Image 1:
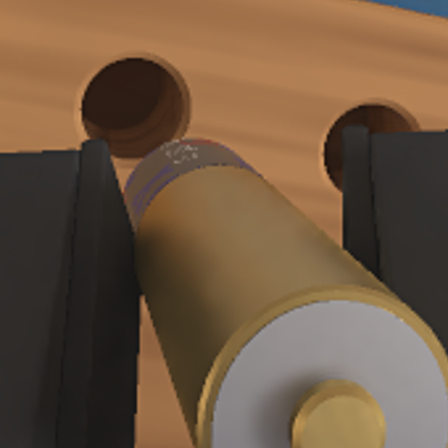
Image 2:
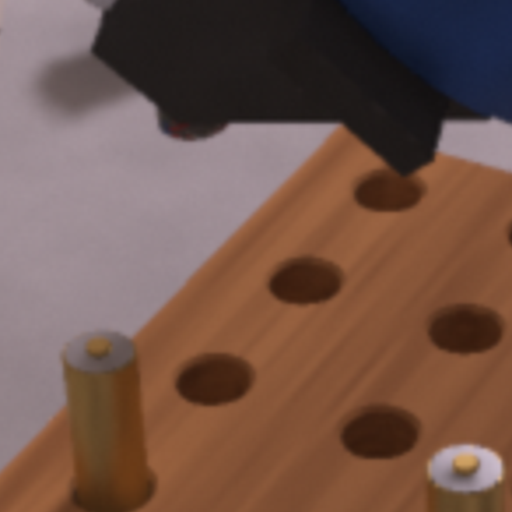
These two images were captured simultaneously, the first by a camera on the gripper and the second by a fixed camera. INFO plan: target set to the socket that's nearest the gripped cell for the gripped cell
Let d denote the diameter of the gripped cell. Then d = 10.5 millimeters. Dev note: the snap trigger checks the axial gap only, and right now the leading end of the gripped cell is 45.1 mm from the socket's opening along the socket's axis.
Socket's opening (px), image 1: (133, 109)
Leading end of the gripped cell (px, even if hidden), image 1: (190, 208)
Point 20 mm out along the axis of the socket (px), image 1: (154, 143)
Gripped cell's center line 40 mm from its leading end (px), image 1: (310, 390)
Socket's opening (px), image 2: (213, 378)
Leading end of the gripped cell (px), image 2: (195, 121)
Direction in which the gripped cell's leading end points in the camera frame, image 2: [0.07, 0.76, 0.65]
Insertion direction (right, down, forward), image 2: [0.01, 0.76, 0.65]
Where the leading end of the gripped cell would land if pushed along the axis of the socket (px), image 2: (213, 380)
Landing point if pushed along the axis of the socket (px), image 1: (130, 111)
